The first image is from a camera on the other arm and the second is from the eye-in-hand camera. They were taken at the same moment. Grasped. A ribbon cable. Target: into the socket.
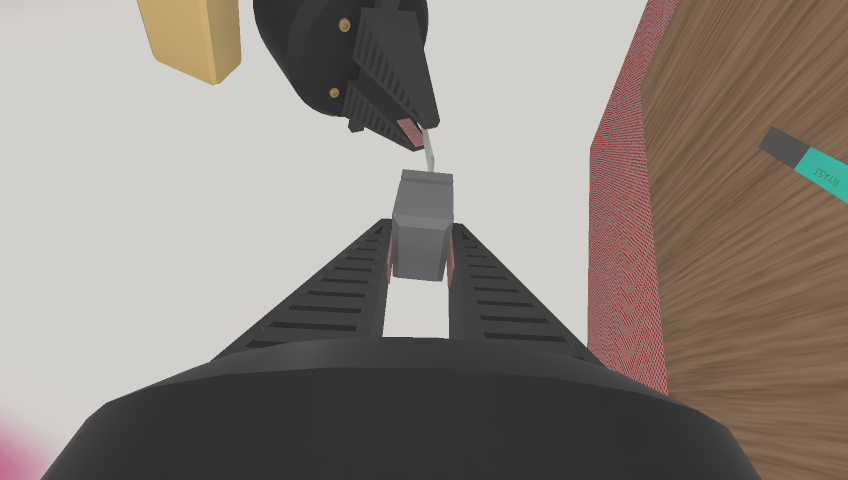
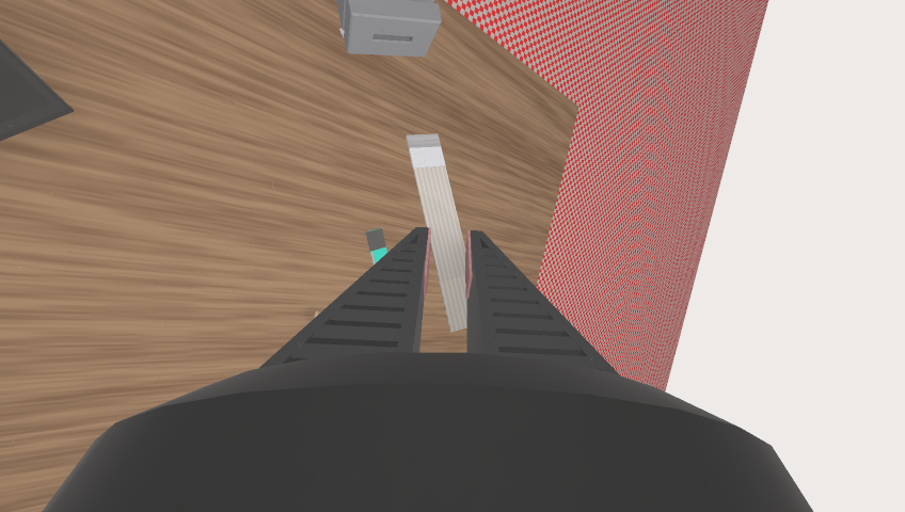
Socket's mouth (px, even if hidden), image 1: (425, 203)
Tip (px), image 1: (432, 171)
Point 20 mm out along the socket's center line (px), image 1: (428, 171)
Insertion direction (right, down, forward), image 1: [-0.07, 0.68, -0.73]
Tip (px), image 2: (422, 135)
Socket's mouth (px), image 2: (393, 38)
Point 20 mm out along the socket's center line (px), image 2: (408, 111)
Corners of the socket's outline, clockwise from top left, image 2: (374, 34), (412, 37), (411, 42), (373, 40)
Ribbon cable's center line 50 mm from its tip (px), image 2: (461, 304)
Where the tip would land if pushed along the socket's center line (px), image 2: (403, 43)
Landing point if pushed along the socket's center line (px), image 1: (428, 211)
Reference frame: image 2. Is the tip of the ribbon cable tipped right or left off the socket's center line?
Left
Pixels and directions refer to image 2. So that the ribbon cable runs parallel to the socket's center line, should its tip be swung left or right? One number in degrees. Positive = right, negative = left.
2
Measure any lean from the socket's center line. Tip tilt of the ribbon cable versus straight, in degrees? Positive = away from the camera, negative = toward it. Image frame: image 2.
+9°
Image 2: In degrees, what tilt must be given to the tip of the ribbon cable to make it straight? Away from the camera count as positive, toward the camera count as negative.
-9°
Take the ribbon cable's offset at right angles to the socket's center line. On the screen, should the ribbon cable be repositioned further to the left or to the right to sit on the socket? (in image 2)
It should be repositioned further to the left.
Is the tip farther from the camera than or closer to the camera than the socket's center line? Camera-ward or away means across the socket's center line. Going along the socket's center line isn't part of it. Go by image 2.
Farther
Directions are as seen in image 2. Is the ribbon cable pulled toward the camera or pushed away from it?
pushed
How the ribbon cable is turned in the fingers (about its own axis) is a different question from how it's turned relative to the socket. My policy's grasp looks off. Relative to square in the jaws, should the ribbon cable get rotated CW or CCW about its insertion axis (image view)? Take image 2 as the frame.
CCW
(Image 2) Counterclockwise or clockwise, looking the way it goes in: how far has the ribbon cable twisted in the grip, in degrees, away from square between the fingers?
clockwise, 17 degrees
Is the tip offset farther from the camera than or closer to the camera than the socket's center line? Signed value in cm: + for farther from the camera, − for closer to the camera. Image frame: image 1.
0.32
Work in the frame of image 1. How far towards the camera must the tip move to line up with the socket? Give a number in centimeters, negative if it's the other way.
0.32
